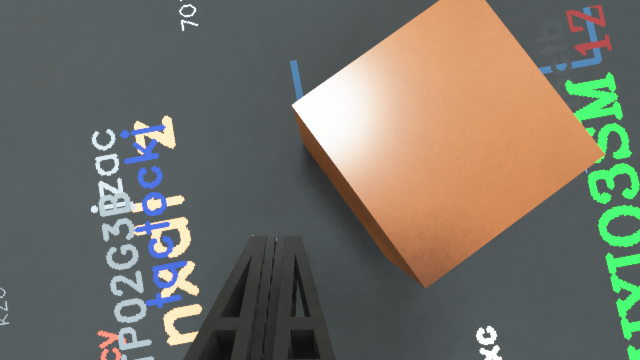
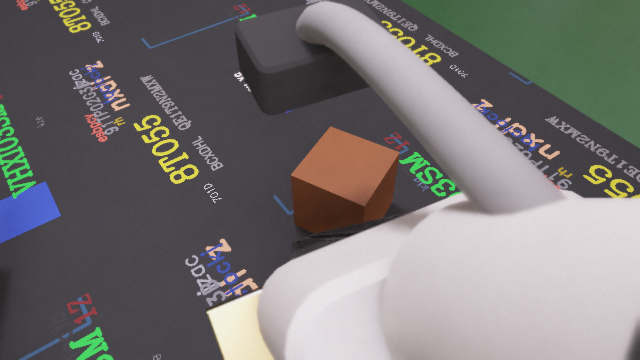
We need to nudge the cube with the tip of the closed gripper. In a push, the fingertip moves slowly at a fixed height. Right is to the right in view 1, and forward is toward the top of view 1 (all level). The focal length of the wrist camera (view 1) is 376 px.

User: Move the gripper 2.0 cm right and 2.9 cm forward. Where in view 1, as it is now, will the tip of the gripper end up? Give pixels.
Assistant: [353, 137]

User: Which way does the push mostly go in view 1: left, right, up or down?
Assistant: up

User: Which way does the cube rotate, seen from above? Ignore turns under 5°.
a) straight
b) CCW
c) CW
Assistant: c
